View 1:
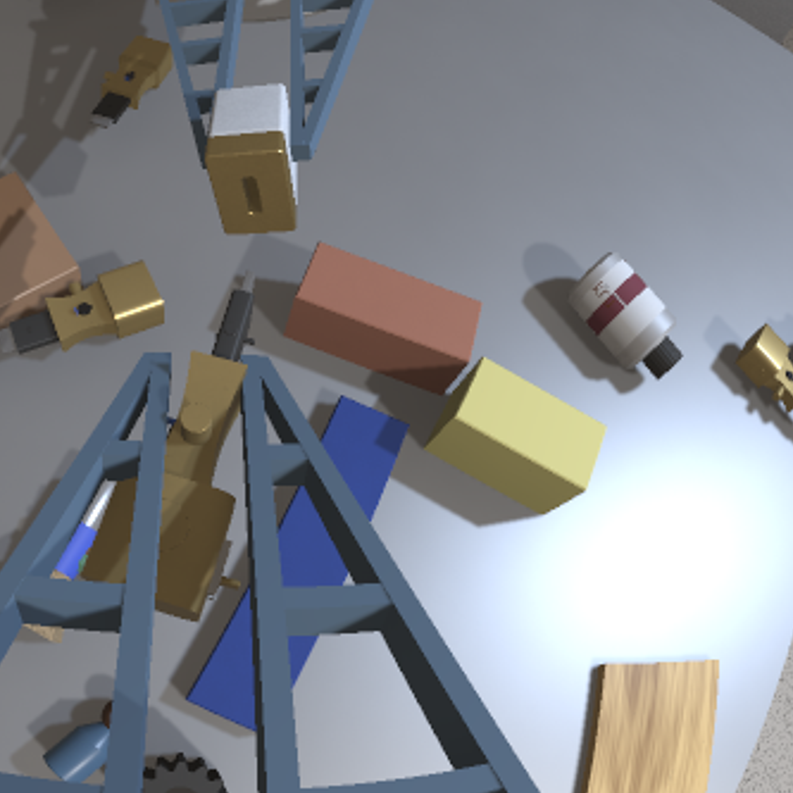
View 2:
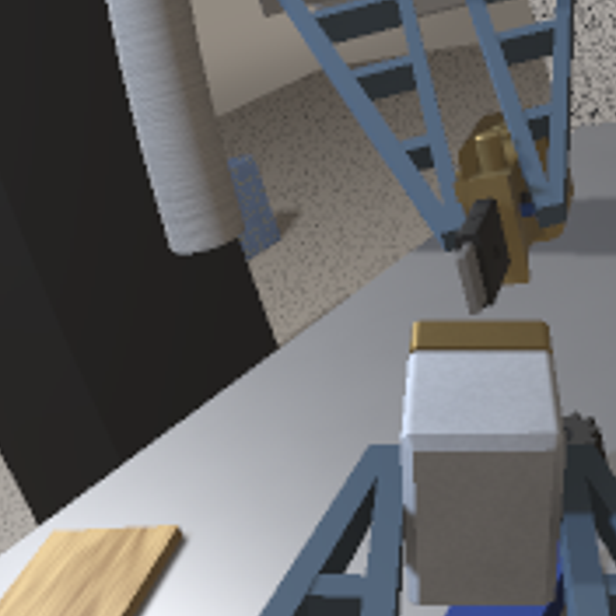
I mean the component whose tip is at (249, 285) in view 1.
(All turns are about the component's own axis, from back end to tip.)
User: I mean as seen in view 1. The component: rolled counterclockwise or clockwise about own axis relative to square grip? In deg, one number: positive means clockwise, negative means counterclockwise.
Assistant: -0.7
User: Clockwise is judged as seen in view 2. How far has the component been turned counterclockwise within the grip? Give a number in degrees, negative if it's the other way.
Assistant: -0.7
